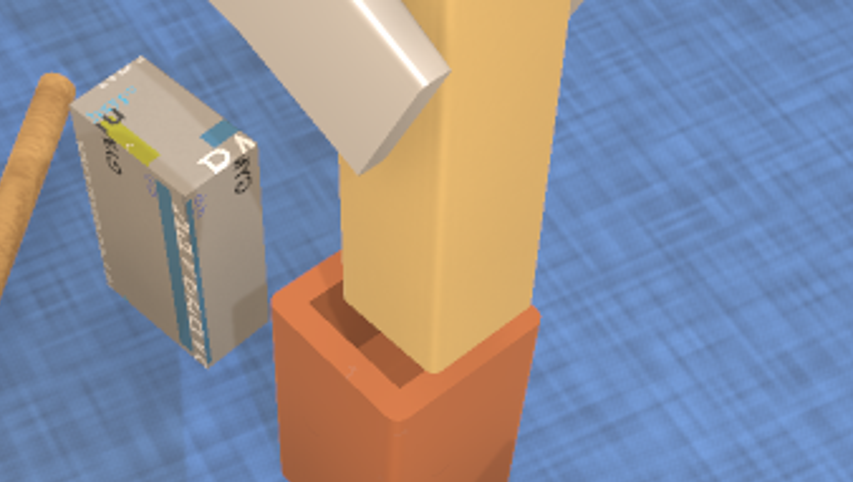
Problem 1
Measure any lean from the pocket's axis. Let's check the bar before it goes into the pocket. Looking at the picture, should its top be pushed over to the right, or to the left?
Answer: Right
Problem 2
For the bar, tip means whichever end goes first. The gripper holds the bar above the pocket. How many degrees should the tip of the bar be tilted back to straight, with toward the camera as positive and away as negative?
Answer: -2°
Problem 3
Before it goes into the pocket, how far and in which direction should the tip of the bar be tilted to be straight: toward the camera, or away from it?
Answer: 2° away from the camera
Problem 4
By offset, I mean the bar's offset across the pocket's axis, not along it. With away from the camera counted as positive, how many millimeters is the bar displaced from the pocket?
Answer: -4 mm
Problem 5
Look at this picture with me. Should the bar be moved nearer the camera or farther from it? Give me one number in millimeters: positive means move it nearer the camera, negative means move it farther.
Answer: -4 mm
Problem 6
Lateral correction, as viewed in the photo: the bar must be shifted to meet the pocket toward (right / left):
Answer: Left
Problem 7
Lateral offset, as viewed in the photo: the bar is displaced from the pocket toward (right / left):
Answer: Right
